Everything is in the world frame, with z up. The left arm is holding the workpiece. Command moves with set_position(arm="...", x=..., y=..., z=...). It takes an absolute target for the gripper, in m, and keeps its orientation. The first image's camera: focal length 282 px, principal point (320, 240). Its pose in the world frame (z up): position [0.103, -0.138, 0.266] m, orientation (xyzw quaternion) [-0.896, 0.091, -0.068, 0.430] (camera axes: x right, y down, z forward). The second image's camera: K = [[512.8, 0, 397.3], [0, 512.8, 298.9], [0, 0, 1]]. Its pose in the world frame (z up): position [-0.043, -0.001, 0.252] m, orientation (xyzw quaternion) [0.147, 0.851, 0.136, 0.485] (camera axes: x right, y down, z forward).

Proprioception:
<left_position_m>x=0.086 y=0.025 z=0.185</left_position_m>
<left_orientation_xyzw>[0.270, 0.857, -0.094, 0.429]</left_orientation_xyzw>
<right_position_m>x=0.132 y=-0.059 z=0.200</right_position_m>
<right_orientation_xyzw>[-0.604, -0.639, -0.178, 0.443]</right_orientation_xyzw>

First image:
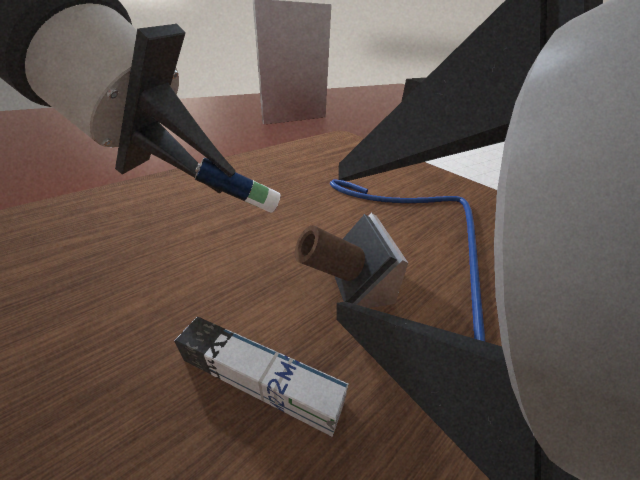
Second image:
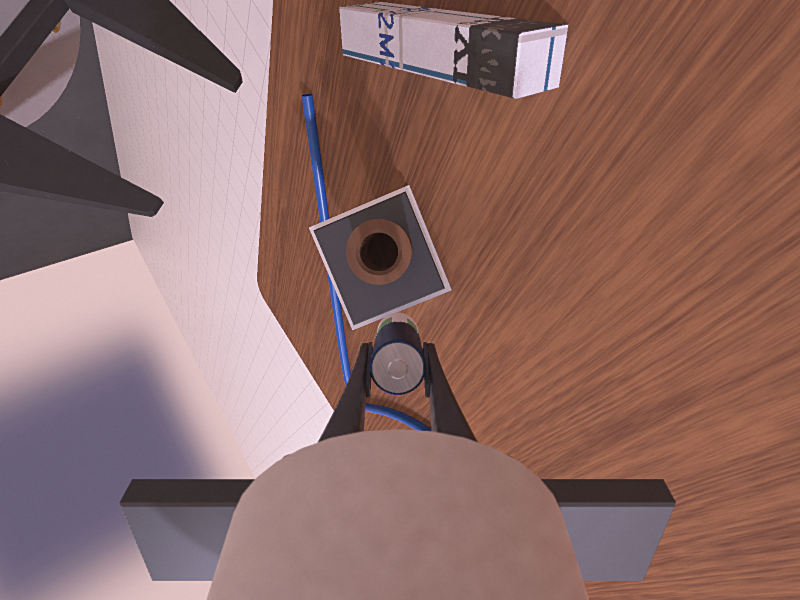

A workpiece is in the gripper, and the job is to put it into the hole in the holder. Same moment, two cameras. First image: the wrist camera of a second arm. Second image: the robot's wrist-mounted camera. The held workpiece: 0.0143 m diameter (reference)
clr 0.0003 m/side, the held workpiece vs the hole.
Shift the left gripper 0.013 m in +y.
set_position(arm="left", x=0.086, y=0.038, z=0.185)
